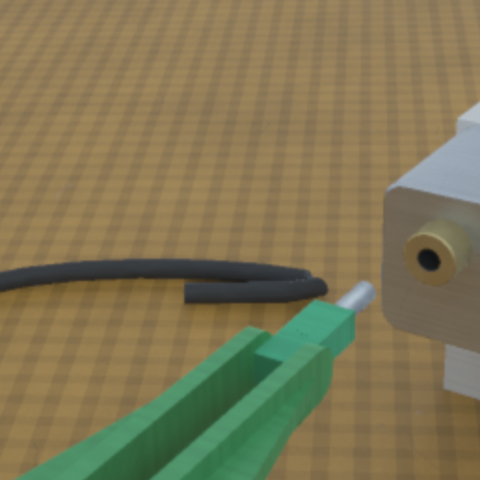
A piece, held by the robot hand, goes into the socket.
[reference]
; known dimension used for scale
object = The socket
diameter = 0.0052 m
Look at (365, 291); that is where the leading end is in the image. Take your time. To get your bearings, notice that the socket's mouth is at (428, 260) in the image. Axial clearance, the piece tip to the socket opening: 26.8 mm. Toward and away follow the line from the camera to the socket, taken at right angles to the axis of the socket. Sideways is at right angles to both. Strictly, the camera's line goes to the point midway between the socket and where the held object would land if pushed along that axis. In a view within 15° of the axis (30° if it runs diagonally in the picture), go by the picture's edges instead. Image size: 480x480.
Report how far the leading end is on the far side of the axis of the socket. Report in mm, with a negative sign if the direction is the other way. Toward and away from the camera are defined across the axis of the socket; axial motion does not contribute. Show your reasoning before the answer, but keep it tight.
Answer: Leading end at (365, 291), socket at (428, 260)
Gap along the axis ≈ 26.8 mm
Pushed straight in, it lands at (427, 238)
Its miss has a component of 13.6 px nearer to the camera
Scale that way ≈ 3.82 px/mm
Offset = 13.6 / 3.82 = 3.6 mm
Final answer: -3.6
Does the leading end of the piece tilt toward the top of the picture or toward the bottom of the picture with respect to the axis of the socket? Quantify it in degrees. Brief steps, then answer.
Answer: Leading end at (365, 291)
20 mm back along its center line: (316, 336)
If it were straight, that would be at (314, 335)
The difference has a component of 2.2 px toward the bottom of the picture
At about 5.3 px/mm, that's 2.2 / 5.3 = 0.4 mm
Its tail end leans asin(0.4 / 20) = 1° that way, so its leading end points toward the top of the picture
Final answer: up, 1°
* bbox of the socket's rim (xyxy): [417, 249, 439, 271]
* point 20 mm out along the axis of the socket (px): (383, 299)
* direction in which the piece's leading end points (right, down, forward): [0.56, -0.44, 0.70]
